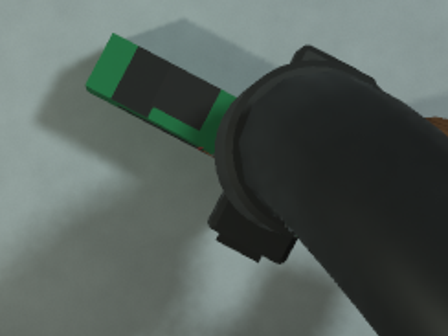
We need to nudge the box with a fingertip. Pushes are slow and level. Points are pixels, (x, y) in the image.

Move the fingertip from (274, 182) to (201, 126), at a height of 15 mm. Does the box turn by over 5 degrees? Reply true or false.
false
